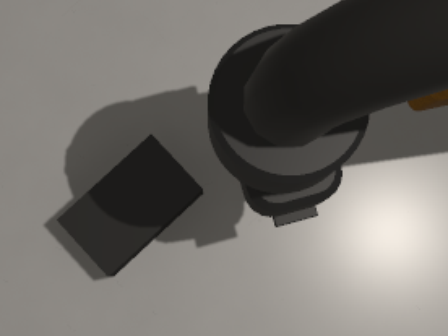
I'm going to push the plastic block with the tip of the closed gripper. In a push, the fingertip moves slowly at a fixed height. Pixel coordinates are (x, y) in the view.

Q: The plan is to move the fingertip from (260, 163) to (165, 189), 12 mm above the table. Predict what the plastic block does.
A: It slides along with almost no turn.
